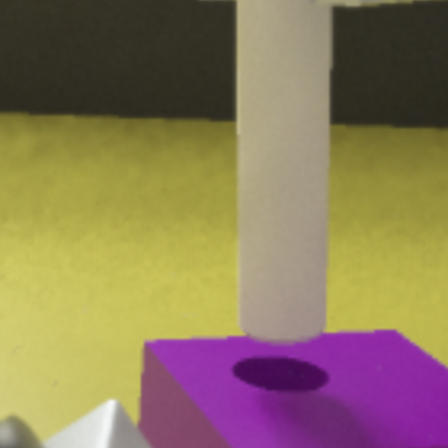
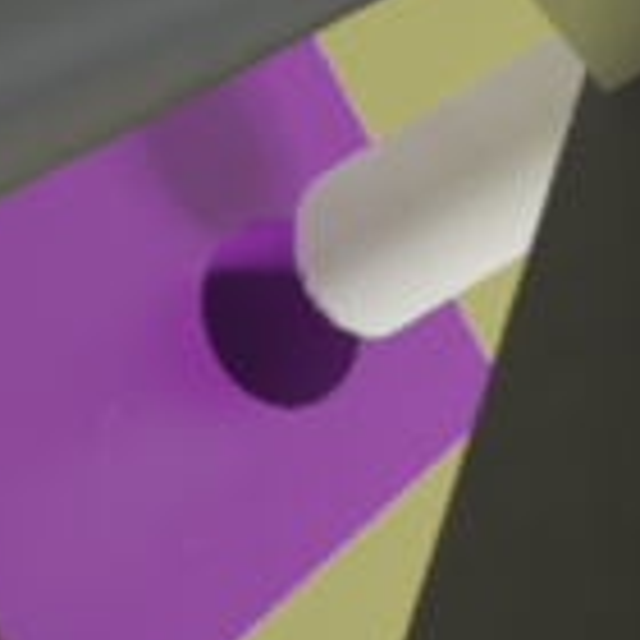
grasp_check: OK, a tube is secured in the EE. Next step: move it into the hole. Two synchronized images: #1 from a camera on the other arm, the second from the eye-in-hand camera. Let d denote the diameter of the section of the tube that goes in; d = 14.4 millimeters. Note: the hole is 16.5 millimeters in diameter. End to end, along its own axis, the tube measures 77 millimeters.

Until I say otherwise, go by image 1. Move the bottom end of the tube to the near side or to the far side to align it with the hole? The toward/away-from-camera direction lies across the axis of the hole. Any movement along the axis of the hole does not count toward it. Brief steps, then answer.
Image 1: tip at (282, 330), hole at (280, 373)
Image 2: tip at (351, 256), hole at (285, 310)
Let g be the gap along the axis, d the offset away from image 1's camera, and s the offset to the right in image 1
s ≈ -0.4 mm
In image 1 it looks 7.1 mm out along the axis: 0.93 g + 0.36 d = 7.1
In image 2 it looks -0.6 mm across the axis (down is positive): 0.9 d - 0.45 s = -0.6
Solving: g = 8.0 mm, d = -0.9 mm
So: far side

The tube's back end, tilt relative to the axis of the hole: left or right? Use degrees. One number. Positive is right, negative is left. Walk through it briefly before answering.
Tip at (282, 330)
50 mm back along its center line: (283, 22)
If it were straight, that would be at (314, 23)
The difference has a component of 30.4 px left
At about 6.55 px/mm, that's 30.4 / 6.55 = 4.6 mm
Its back end leans asin(4.6 / 50) = 5° that way, so its tip points right
So: -5

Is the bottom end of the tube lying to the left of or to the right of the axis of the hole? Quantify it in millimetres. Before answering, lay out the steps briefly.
Tip at (282, 330), hole at (280, 373)
Gap along the axis ≈ 7.9 mm
Pushed straight in, it lands at (277, 375)
Its miss has a component of 2.5 px left
Scale that way ≈ 5.97 px/mm
Offset = 2.5 / 5.97 = 0.4 mm
So: left, 0.4 mm

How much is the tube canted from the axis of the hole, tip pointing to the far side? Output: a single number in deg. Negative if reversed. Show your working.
If it were straight, the tube would be seen about 71° from end-on
It's seen about 71° from end-on
Its back end leans 71 - 71 = 0°
So: 0
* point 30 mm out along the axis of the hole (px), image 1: (298, 200)
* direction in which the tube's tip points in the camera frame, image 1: [0.03, 0.95, 0.31]
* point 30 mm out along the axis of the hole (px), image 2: (538, 138)
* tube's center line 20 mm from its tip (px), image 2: (535, 143)
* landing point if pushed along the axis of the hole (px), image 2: (287, 299)
